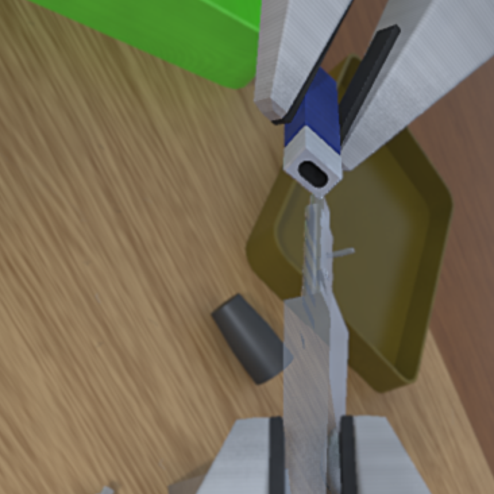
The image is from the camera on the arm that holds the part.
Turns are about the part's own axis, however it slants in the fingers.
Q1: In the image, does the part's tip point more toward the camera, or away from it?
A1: Away
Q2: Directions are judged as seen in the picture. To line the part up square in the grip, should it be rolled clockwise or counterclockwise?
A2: Clockwise
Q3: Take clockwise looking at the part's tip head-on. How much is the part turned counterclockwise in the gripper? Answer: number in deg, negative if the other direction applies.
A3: -18
